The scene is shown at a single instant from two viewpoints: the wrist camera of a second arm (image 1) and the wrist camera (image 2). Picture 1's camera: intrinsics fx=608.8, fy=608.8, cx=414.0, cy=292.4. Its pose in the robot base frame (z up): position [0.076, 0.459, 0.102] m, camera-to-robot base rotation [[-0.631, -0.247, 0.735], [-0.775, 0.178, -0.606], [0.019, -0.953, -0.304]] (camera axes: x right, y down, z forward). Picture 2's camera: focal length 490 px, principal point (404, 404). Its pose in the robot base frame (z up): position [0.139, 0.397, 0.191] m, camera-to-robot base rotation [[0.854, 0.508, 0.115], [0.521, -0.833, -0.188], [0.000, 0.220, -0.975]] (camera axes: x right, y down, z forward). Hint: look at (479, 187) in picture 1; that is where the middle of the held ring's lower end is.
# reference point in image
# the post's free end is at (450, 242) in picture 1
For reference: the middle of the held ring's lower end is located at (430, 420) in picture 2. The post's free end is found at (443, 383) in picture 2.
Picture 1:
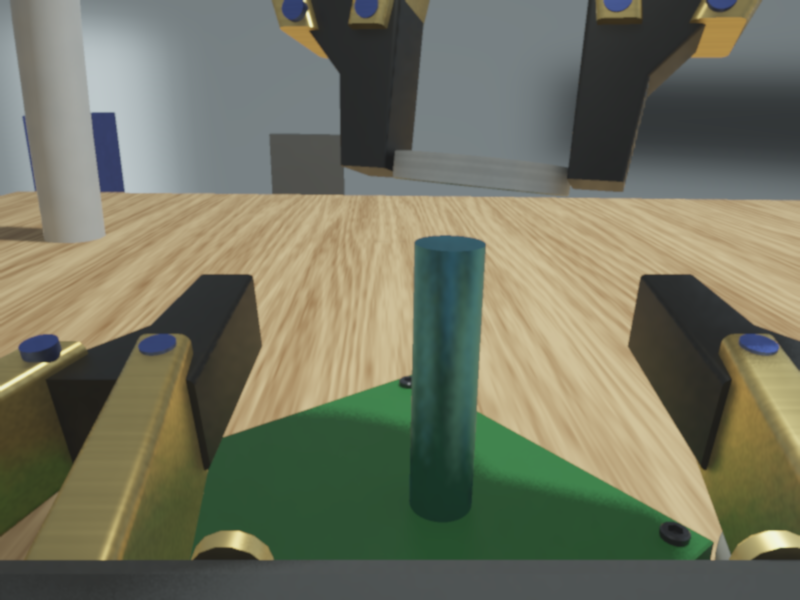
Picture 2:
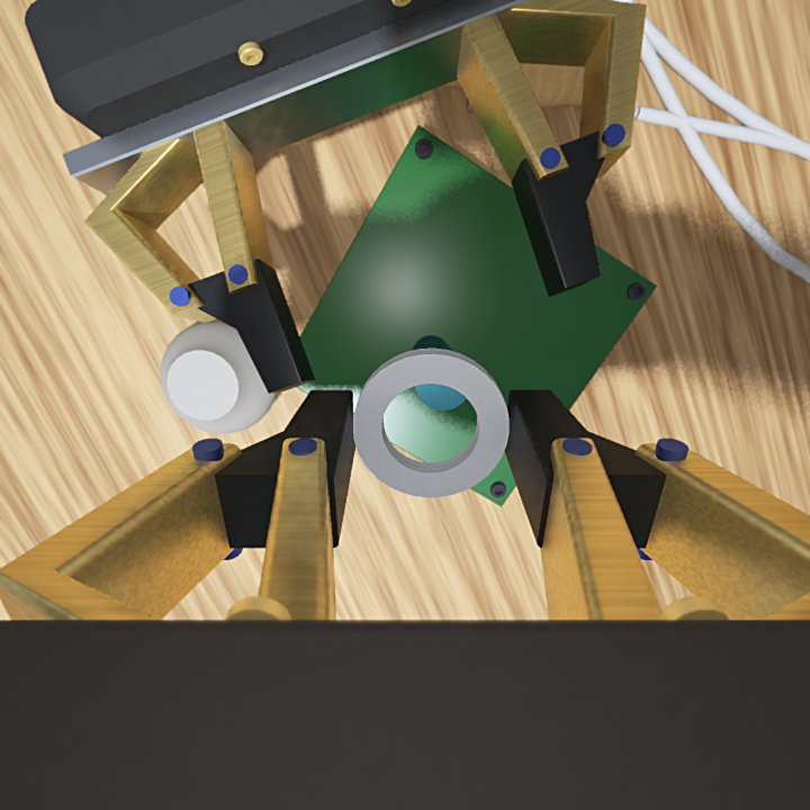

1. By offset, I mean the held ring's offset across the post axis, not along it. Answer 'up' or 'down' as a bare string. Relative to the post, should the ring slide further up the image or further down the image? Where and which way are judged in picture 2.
up
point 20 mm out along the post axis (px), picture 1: (454, 132)
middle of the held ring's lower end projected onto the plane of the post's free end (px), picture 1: (477, 237)
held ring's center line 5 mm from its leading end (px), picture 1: (482, 160)
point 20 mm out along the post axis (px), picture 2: (450, 401)
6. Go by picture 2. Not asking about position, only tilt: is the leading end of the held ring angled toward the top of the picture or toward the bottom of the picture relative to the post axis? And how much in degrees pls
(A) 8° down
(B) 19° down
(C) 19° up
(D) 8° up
D
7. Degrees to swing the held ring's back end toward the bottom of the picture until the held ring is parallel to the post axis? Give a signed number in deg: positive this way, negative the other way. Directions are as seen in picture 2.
-8
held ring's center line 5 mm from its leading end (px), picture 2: (430, 429)
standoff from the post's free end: 9.7 mm
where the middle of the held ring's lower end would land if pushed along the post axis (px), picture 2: (428, 410)
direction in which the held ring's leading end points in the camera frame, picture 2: [0.04, -0.36, 0.93]
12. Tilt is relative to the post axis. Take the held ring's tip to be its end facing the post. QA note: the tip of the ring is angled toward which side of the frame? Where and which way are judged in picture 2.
Right
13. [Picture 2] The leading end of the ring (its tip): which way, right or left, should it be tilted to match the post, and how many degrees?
Left, 2°
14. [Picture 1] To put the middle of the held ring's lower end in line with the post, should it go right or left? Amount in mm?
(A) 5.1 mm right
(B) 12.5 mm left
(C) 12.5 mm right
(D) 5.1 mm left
D
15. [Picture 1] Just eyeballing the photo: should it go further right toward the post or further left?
It should go further left.
